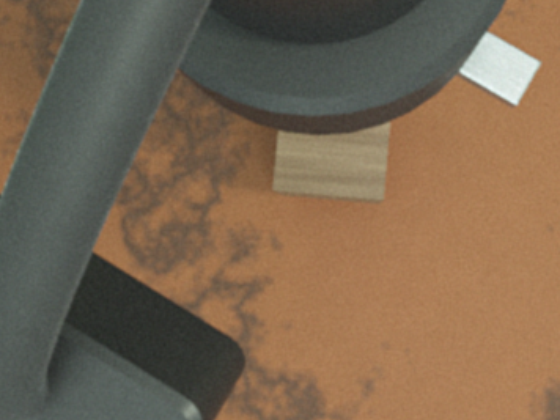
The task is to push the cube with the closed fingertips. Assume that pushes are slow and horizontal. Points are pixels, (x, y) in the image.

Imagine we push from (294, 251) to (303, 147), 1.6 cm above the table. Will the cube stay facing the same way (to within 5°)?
No
